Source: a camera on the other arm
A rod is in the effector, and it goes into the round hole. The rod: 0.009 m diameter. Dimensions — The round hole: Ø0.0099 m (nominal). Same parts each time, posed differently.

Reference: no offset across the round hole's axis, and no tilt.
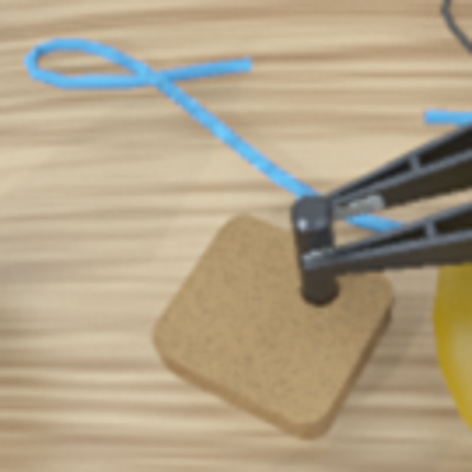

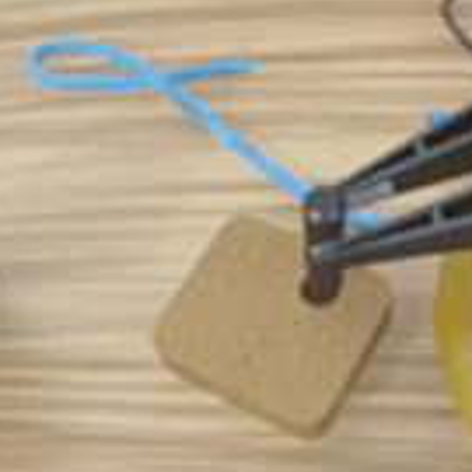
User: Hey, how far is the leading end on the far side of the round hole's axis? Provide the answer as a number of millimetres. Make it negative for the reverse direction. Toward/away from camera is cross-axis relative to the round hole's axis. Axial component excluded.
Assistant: -1.0
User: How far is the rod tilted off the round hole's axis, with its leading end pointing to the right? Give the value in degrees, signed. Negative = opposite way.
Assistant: -3
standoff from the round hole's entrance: 5.1 mm

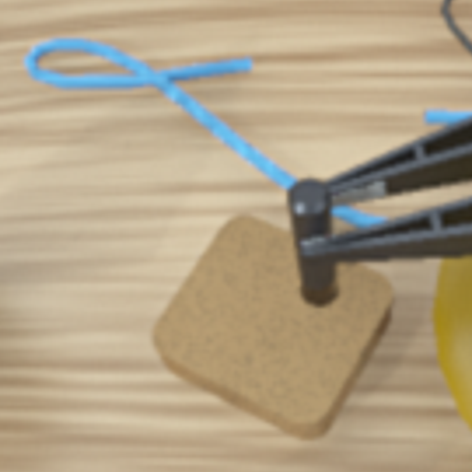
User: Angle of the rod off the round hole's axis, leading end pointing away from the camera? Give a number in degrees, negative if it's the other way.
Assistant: 0
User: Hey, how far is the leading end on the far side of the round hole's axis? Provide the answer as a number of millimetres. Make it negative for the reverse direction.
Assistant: 0.0
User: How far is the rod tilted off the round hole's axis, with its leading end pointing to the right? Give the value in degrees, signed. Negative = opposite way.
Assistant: 0
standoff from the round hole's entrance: 6.9 mm

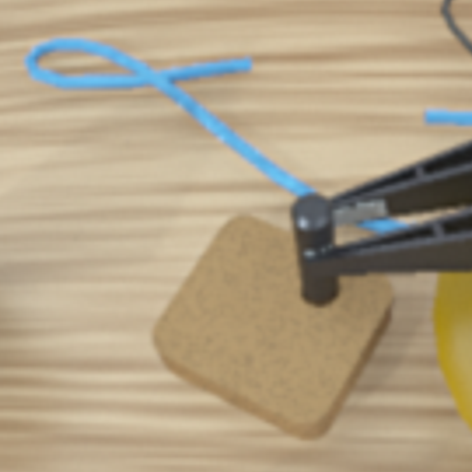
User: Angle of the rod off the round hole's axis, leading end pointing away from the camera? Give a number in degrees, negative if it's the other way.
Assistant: 0
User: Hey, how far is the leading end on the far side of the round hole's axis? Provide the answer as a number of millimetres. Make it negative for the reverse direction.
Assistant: -0.2
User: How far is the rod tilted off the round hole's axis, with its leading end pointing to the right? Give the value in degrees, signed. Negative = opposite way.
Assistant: 0
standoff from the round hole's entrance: 1.9 mm

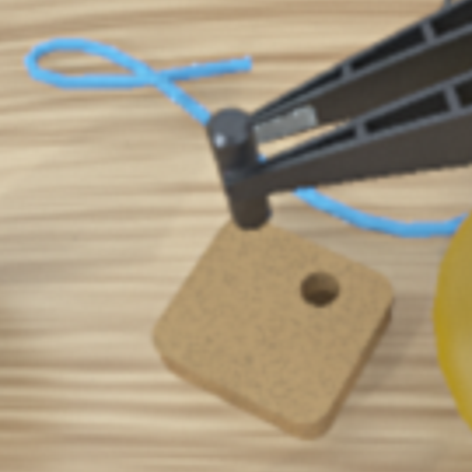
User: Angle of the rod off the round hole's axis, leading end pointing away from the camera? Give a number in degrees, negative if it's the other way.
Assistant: +2
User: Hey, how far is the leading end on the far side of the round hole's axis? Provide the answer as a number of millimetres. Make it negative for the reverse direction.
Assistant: +6.8
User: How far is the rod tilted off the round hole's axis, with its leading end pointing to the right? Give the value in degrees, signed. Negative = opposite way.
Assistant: +1
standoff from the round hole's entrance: 26.0 mm

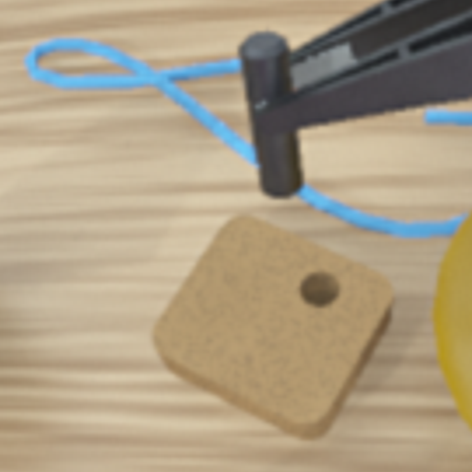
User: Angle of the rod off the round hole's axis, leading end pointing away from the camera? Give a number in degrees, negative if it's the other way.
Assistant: -16
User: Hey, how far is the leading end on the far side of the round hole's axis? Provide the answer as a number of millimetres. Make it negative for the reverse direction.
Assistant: +1.4
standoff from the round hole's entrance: 41.4 mm

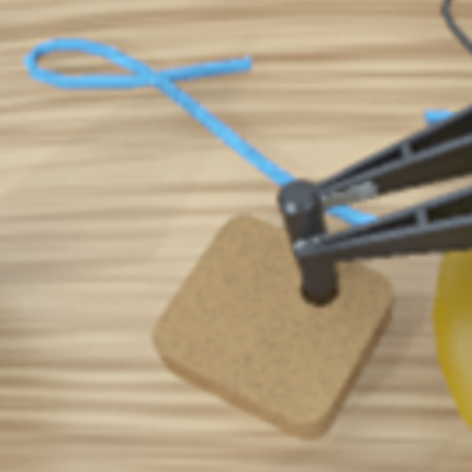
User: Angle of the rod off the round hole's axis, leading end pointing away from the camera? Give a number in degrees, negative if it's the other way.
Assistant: -5
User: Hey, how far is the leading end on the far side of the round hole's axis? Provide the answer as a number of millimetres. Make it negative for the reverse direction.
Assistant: +1.4
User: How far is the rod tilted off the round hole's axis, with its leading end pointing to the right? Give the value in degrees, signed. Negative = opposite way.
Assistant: +5
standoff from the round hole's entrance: 1.7 mm

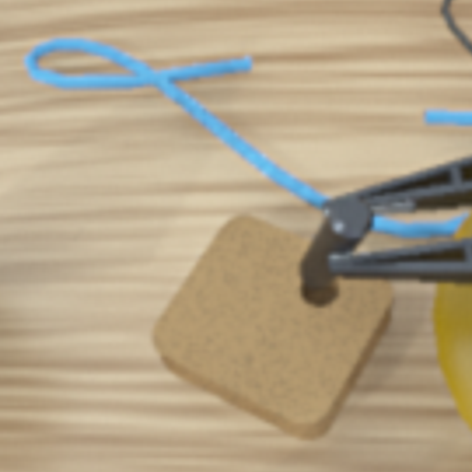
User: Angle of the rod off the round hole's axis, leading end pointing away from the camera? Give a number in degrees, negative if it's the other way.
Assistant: +11
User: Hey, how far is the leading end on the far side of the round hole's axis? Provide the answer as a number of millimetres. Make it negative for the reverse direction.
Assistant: -1.3
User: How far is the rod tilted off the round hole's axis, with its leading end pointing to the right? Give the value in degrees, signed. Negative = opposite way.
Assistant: -14
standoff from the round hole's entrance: 10.9 mm
